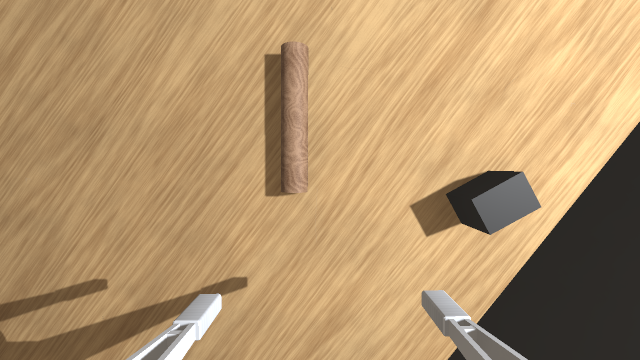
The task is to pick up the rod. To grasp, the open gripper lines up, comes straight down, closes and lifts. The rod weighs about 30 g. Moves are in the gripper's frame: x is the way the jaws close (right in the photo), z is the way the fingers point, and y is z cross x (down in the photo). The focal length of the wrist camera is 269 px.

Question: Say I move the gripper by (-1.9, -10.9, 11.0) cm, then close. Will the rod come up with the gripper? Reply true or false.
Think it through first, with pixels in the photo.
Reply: Open fingertips: (241, 111) and (349, 110)
Their height above the table: 1.0 cm
Way in: clear.
The fingers overlap it by 1.3 cm from their tips.
Width at the pads: 2.2 cm
Once gripped, the pads press on it head-on.
Weight: about 30 g
Center of mass: (294, 120), 0.9 cm horizontally from the middle of where it's gripped
The pads can hold that.
Answer: true

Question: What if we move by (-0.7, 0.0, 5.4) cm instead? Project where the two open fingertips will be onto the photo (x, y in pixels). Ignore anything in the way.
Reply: (240, 260) and (379, 258)
